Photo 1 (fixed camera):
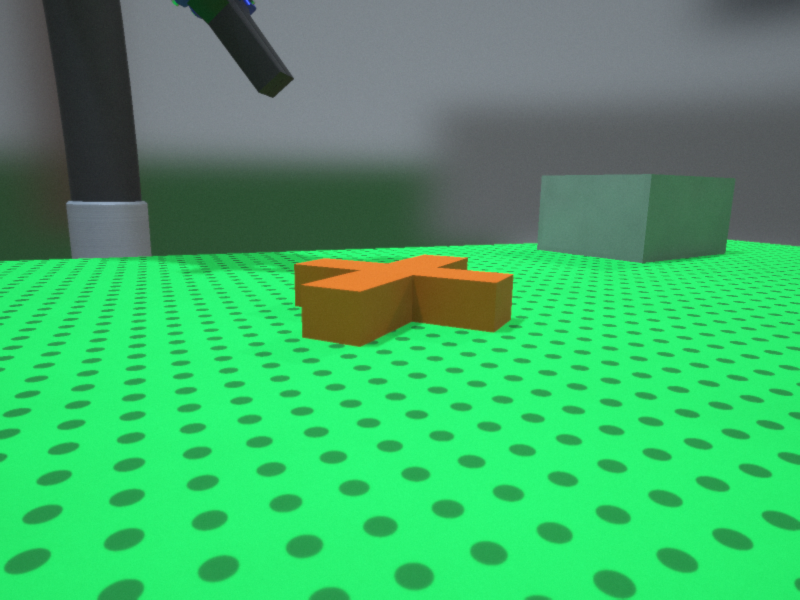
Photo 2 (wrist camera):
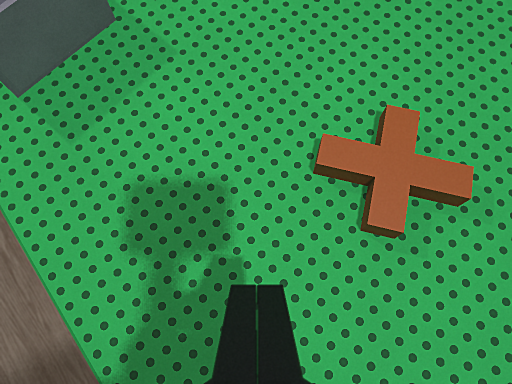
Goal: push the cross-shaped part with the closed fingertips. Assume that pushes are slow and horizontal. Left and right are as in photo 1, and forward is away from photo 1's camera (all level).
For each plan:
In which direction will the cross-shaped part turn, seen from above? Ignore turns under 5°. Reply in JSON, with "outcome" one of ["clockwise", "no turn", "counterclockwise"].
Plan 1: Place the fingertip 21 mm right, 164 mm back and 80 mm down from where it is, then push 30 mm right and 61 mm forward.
{"outcome": "no turn"}
